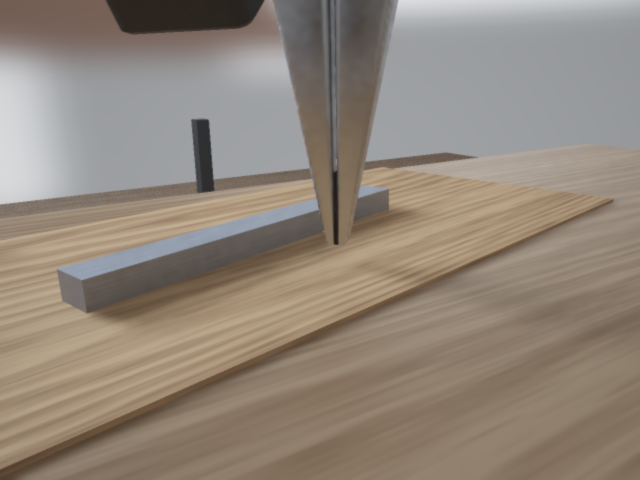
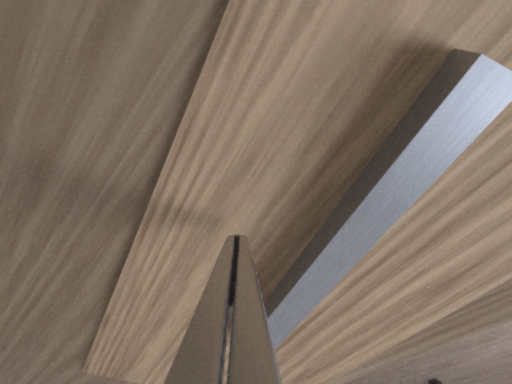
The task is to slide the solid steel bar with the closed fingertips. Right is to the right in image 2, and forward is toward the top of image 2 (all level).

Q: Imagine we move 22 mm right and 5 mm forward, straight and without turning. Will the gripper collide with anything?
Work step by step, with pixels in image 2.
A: Path of the gripper's tip: (237, 238) to (280, 231)
Height above the table: 10 mm to 10 mm
Nothing is in the way.
Answer: No.
